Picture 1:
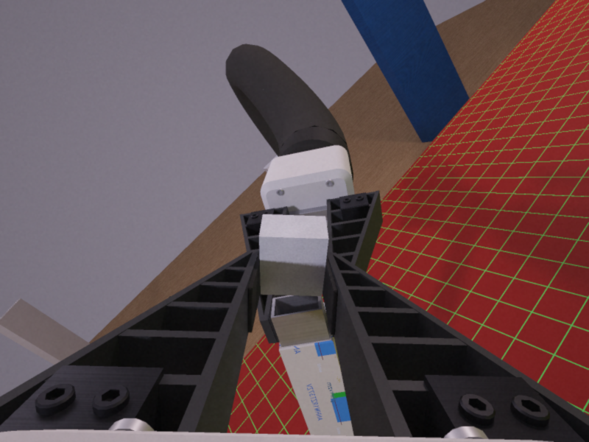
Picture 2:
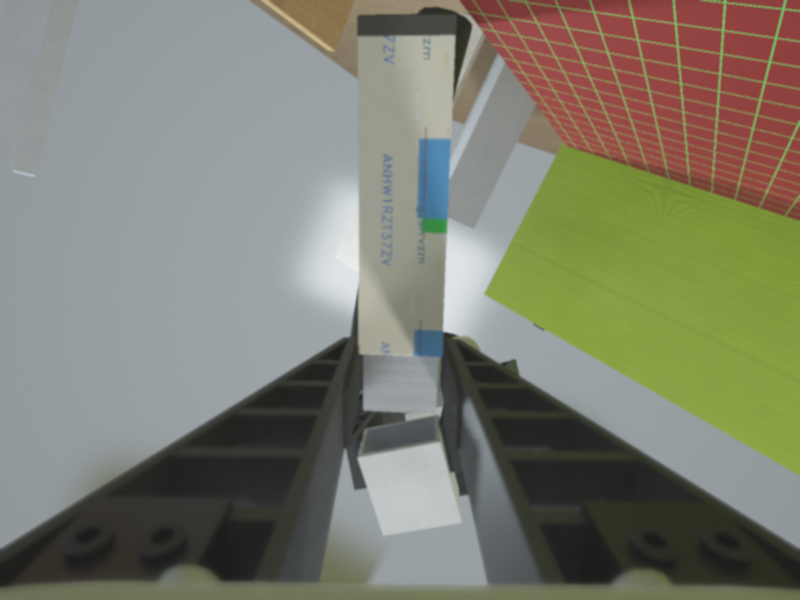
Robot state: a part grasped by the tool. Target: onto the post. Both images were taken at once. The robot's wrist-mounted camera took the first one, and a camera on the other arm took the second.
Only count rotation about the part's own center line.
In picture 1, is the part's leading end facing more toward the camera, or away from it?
Away

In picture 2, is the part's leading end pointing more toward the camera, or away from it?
Toward
